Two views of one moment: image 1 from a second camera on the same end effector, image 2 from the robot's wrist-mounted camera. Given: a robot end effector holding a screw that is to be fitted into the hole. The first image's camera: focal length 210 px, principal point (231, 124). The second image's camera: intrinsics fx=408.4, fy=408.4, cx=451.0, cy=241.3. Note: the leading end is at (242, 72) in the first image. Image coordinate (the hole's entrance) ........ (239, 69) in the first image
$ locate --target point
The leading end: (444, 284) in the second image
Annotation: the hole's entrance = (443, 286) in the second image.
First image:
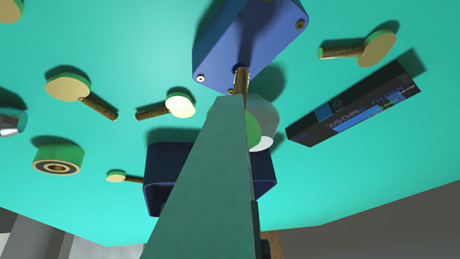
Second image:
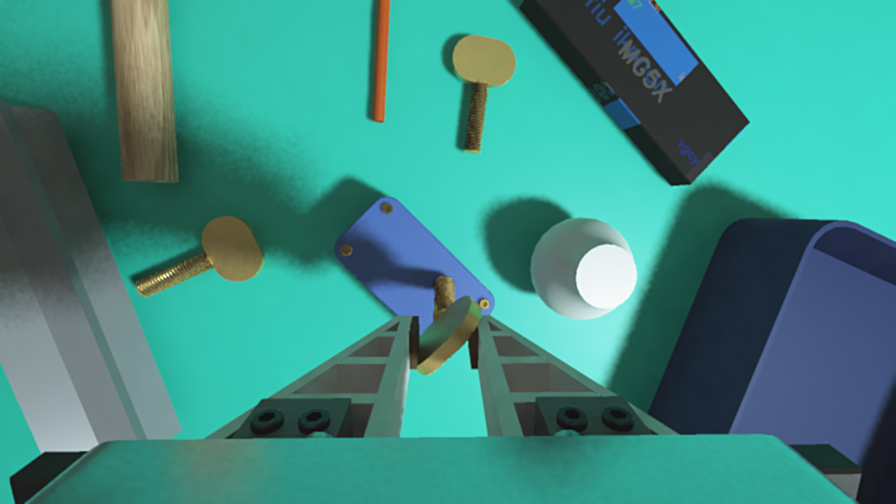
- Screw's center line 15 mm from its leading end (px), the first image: (240, 89)
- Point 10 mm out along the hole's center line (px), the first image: (241, 81)
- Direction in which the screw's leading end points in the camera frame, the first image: [0.12, -0.77, 0.63]
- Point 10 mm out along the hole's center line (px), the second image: (446, 291)
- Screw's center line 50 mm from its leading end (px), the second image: (444, 352)
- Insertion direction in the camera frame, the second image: [-0.14, -0.08, 0.99]
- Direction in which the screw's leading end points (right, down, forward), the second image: [-0.02, -0.30, 0.95]
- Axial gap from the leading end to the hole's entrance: 2.4 mm
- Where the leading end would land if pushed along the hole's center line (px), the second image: (443, 283)
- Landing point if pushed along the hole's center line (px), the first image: (242, 69)

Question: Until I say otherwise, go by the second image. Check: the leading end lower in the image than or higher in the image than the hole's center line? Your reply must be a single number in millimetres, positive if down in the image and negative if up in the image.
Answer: -1.5

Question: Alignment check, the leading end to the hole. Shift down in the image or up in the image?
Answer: Down

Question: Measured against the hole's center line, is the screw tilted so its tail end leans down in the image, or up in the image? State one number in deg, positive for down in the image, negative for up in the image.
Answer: 13

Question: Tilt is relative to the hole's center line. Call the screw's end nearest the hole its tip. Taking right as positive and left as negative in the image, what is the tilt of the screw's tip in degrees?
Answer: 7°

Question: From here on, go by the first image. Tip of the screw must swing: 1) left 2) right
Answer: 1

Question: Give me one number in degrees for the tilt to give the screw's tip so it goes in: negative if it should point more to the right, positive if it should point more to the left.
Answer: +12°
